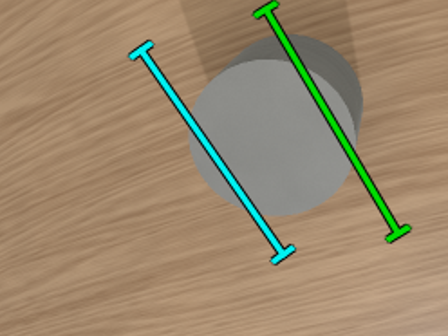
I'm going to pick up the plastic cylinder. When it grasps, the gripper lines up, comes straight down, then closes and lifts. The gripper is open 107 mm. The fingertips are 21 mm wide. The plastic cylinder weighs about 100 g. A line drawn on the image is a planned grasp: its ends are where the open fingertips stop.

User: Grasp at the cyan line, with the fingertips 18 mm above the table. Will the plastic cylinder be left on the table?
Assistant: Yes
